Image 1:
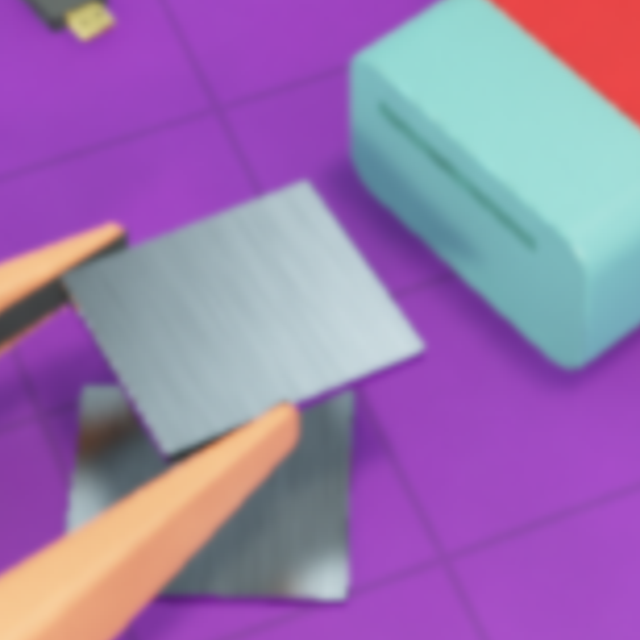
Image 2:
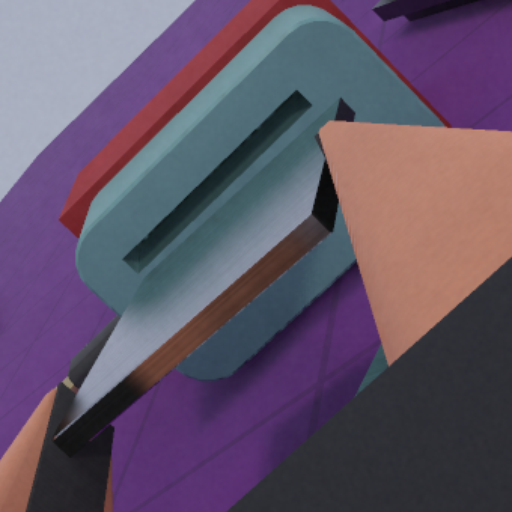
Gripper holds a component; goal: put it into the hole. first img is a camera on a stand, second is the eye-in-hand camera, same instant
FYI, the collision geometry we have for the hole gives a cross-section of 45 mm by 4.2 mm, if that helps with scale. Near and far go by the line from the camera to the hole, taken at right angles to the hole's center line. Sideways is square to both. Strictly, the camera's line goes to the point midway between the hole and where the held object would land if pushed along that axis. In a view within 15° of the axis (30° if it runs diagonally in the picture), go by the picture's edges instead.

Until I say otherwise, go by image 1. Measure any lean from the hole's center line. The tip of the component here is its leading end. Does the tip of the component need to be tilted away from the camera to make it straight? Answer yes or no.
yes
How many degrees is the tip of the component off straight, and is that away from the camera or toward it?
2°, toward the camera
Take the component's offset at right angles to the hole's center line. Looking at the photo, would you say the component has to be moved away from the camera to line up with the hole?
Yes
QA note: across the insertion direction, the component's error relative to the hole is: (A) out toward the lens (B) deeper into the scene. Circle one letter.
A
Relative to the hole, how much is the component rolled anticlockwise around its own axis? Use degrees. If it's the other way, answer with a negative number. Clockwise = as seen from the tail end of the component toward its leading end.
1
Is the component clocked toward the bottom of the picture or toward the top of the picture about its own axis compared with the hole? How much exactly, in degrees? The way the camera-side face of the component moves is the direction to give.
up, 1°
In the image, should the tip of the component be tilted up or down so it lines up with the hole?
up
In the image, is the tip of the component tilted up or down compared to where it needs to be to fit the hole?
down
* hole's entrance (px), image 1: (454,174)
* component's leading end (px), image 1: (364,268)
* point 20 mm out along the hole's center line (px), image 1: (374,228)
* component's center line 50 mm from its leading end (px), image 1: (117,365)
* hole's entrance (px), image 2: (215,183)
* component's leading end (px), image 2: (245,198)
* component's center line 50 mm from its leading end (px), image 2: (184,339)
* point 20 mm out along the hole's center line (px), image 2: (218,212)
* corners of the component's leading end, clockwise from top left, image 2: (144,276), (340,96), (355,112), (158,290)
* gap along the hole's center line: 27 mm
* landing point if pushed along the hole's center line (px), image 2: (237,160)
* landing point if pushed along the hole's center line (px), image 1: (475,191)
